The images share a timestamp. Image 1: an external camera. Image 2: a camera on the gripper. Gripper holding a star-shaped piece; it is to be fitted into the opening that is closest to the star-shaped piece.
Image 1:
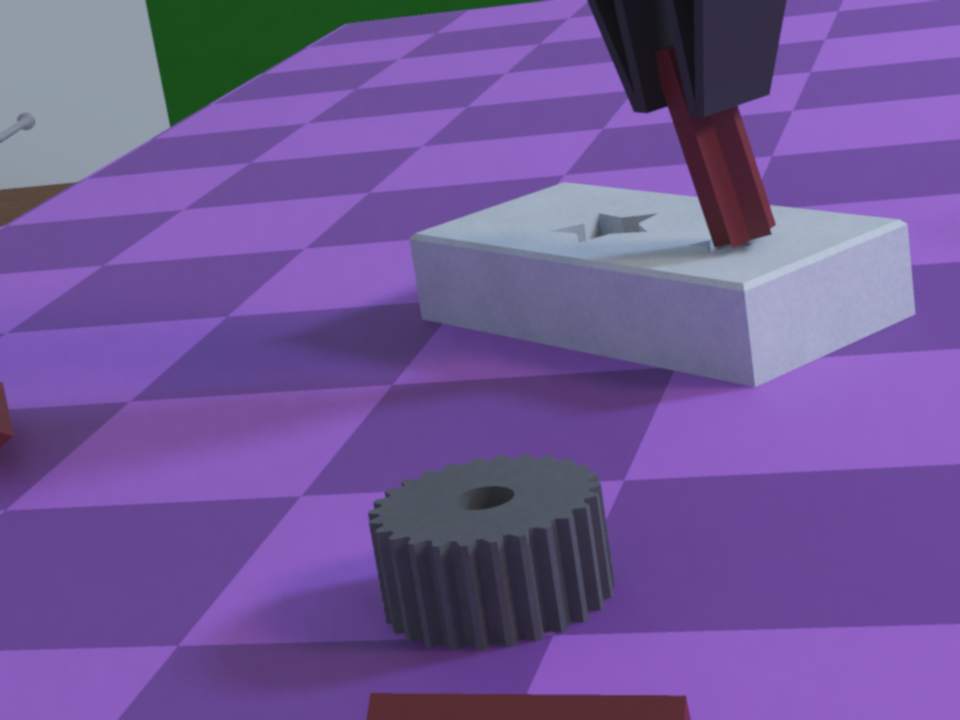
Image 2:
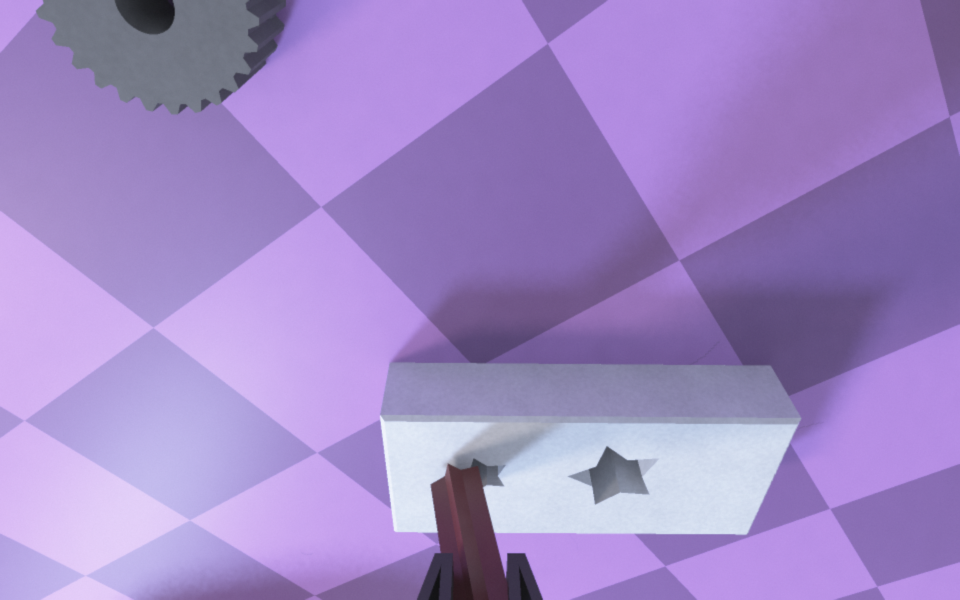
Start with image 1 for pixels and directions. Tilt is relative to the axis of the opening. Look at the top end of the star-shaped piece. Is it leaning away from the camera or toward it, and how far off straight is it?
Away from the camera, 4 degrees
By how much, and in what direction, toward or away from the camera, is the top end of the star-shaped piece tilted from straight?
4° away from the camera
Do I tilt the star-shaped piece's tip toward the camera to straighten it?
No.
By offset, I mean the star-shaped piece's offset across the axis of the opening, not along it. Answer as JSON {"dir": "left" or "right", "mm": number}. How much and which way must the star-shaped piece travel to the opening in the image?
{"dir": "left", "mm": 3.2}
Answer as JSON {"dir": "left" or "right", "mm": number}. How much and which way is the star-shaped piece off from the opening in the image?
{"dir": "right", "mm": 3.2}
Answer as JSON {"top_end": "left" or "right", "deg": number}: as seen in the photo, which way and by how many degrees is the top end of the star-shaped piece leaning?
{"top_end": "left", "deg": 11}
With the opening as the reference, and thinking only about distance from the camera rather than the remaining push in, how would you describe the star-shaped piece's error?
Closer to the camera than the target
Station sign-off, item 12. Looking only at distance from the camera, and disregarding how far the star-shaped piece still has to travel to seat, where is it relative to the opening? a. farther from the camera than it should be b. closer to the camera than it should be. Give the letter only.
b
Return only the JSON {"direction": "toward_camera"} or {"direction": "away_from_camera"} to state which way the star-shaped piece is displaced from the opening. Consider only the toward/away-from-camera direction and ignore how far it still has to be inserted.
{"direction": "toward_camera"}
